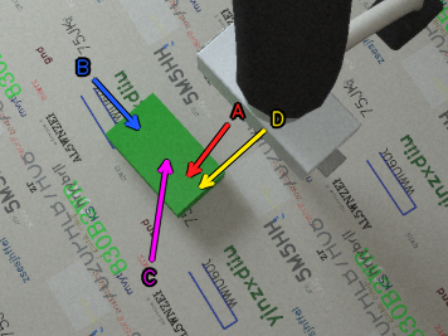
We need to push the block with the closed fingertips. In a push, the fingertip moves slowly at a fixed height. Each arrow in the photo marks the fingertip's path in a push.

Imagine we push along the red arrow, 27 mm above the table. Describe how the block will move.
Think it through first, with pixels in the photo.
The push goes from (227, 125) to (189, 174).
In the photo, it goes mostly down.
The center of mass is at (165, 156).
The push's line passes right of the center of mass.
Pushing down, right of the center of mass, turns it clockwise.
Answer: It slides, and turns clockwise by about 30° (seen from above).
